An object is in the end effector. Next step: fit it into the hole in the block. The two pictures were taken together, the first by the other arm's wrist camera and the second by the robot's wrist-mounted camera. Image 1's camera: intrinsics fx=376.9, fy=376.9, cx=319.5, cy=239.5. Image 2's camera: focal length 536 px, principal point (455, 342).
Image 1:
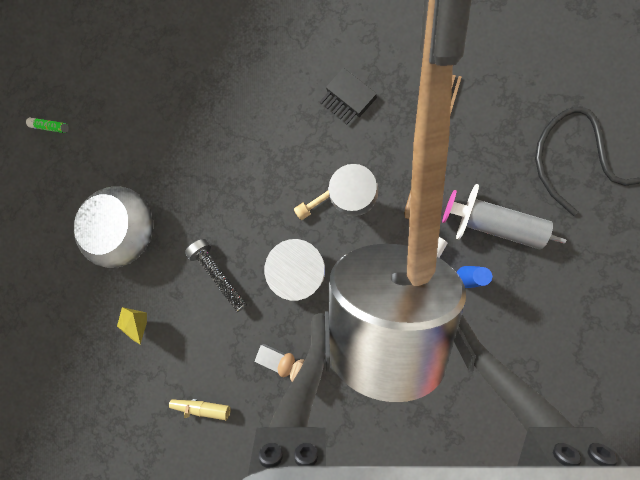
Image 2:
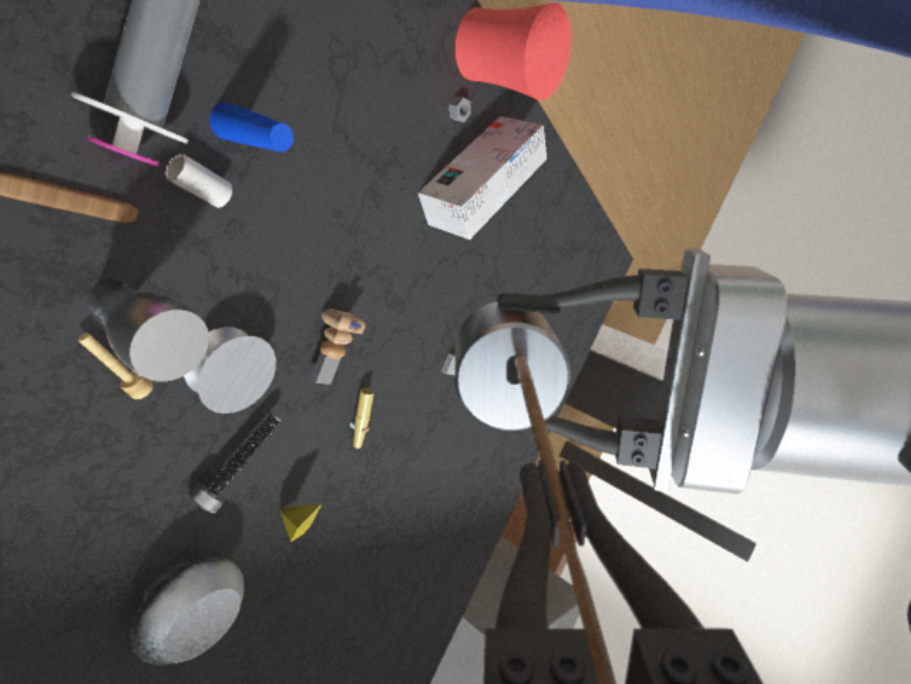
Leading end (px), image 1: (420, 282)
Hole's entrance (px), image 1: (408, 278)
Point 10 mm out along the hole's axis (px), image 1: (412, 254)
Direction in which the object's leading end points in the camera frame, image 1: [0.08, 0.84, 0.54]
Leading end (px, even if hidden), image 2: (521, 362)
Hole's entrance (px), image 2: (514, 370)
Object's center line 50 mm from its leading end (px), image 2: (540, 433)
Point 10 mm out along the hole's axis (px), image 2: (517, 379)
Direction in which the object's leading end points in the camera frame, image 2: [0.00, -0.40, 0.92]
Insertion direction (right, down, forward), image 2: [0.00, -0.31, 0.95]
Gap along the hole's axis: 0 mm
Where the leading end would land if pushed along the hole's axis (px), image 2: (521, 362)
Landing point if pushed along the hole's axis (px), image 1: (420, 283)
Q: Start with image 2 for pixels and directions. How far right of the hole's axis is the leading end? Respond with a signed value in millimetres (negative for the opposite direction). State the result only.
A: 3
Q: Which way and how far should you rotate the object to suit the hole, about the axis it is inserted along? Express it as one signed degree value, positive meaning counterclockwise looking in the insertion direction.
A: -20°
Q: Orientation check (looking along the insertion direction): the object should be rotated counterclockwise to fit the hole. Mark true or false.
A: False
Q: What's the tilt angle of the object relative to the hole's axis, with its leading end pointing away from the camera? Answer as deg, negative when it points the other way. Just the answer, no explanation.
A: -5
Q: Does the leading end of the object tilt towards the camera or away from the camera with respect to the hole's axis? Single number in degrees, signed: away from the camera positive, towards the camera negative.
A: -5
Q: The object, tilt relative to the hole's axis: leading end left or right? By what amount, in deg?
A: Right, 1°
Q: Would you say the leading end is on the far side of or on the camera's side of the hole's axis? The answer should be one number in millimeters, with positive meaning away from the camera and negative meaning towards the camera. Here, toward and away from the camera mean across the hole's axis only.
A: -2
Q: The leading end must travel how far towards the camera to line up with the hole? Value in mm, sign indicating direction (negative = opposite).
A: -2
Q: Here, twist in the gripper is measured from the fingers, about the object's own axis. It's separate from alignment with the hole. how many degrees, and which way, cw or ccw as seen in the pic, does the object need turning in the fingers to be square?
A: 20° cw
